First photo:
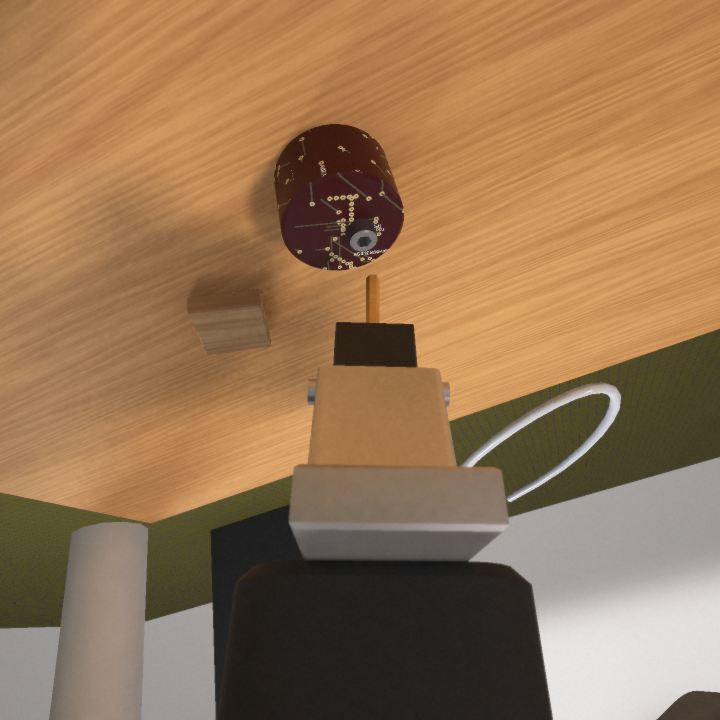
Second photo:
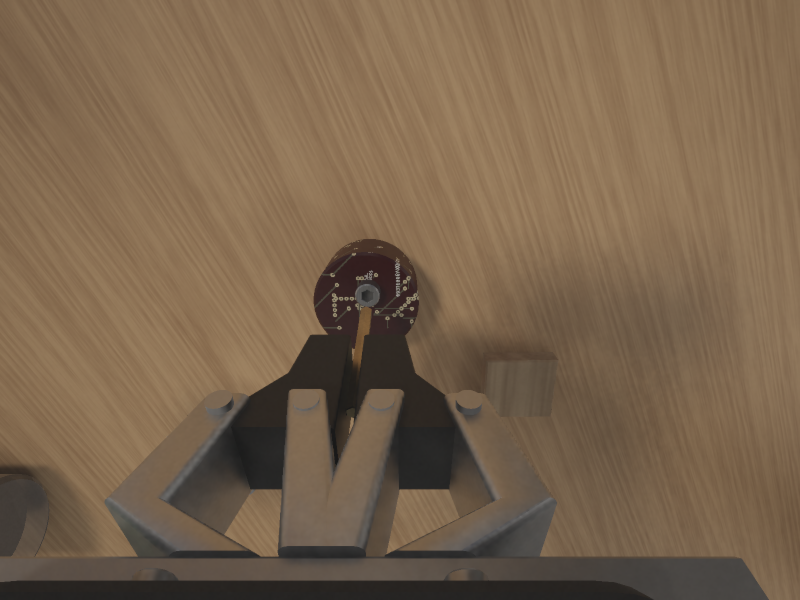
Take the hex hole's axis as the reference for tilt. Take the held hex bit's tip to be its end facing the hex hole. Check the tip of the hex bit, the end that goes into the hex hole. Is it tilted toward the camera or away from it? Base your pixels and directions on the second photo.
Toward the camera

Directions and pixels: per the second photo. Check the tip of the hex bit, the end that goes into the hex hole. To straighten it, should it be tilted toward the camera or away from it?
Away from it

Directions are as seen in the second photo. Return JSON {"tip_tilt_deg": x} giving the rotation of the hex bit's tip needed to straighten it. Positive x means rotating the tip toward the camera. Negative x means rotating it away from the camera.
{"tip_tilt_deg": -11}

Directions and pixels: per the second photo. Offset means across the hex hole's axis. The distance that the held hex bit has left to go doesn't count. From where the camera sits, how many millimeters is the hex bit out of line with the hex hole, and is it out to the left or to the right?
1 mm, to the right

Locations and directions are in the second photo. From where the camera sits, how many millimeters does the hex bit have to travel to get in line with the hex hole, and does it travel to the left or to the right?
1 mm, to the left

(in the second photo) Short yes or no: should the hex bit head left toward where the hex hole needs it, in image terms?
Yes

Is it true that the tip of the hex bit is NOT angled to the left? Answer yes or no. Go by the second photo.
no

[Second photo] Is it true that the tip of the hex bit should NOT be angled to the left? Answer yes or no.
yes
